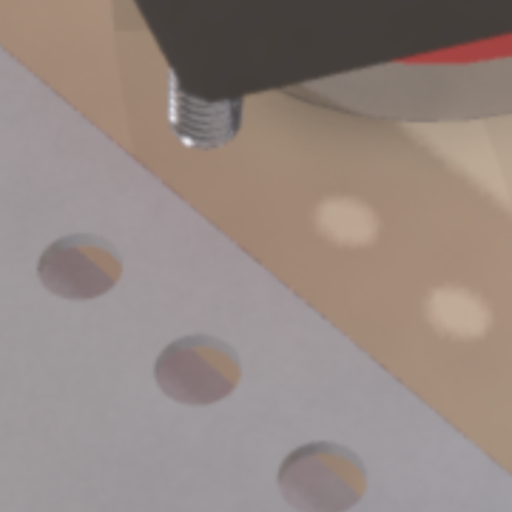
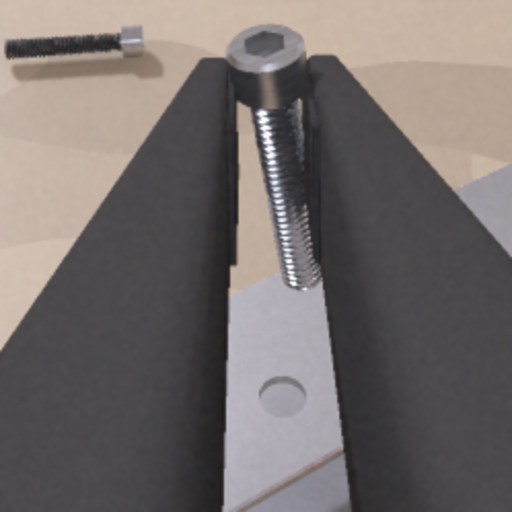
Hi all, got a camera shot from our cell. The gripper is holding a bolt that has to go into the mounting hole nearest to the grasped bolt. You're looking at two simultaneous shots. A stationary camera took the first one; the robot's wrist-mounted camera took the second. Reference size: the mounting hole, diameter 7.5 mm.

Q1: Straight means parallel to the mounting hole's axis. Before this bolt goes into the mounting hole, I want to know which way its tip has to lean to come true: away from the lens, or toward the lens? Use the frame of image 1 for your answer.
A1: Toward the lens
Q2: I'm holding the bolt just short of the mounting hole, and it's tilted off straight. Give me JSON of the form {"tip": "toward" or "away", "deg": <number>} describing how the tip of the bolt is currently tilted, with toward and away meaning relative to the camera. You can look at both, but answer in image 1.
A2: {"tip": "away", "deg": 7}
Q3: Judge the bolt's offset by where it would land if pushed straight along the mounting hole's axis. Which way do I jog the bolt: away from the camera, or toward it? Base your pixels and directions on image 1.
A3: toward
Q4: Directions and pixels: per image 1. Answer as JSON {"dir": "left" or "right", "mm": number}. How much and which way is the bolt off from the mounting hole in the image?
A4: {"dir": "right", "mm": 1.6}
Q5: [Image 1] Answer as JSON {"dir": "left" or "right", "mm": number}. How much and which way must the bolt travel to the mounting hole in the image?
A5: {"dir": "left", "mm": 1.6}
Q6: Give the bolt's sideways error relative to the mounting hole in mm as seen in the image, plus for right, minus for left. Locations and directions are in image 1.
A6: +1.6 mm
